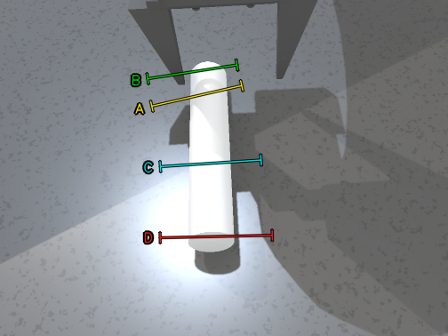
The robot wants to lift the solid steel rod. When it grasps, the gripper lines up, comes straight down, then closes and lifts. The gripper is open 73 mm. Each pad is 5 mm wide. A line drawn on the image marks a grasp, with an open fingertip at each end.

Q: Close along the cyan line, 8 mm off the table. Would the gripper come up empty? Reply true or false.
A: false
